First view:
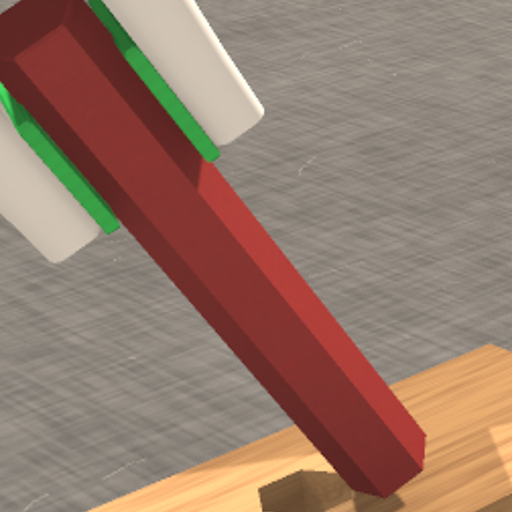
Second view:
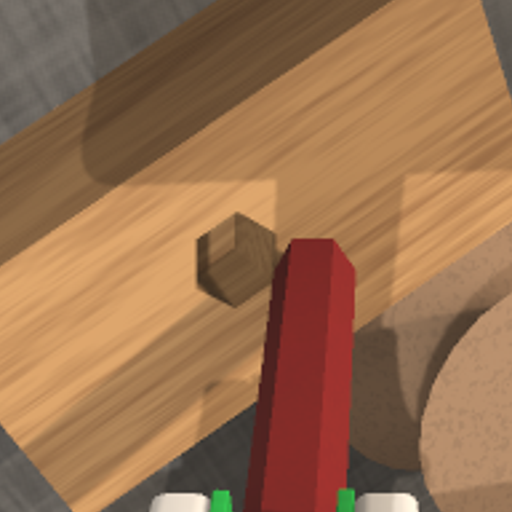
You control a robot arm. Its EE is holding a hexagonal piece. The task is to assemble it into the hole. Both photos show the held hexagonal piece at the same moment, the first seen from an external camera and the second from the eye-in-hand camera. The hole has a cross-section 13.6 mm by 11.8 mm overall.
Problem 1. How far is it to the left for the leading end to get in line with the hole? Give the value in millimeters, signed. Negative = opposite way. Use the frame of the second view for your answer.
10.7
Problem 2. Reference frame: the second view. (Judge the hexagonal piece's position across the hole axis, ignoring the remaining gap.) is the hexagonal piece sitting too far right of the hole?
yes
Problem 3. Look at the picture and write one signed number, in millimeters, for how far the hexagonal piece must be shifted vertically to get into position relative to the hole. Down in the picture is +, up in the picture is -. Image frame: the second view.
-2.0 mm
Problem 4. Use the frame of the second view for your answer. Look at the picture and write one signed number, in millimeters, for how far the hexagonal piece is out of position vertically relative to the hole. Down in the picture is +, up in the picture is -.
+2.0 mm
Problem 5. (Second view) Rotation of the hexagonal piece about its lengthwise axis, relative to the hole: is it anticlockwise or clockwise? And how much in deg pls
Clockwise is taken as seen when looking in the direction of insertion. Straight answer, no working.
clockwise, 20 degrees
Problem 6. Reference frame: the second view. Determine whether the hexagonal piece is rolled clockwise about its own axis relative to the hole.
yes
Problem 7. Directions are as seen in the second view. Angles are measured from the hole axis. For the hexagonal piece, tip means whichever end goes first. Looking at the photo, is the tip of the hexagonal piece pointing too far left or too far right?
It's pointing too far right.
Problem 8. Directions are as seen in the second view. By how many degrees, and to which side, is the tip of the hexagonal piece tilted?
27° to the right
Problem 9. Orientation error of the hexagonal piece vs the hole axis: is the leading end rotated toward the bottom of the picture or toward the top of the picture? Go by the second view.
up
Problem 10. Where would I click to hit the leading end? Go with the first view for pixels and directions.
(390, 463)
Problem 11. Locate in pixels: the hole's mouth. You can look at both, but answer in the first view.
(306, 492)
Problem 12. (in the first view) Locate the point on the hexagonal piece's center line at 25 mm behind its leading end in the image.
(290, 343)
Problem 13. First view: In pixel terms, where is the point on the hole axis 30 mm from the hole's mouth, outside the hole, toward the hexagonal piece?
(279, 274)
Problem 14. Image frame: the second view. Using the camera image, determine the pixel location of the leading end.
(314, 269)
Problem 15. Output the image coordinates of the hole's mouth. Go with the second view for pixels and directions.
(236, 261)
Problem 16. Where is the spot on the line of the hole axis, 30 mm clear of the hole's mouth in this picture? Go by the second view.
(328, 339)
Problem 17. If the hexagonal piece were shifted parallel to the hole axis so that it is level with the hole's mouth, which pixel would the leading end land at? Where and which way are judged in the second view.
(306, 263)
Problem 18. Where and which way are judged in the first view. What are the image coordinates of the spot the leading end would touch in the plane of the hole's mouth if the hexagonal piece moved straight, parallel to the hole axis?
(392, 482)
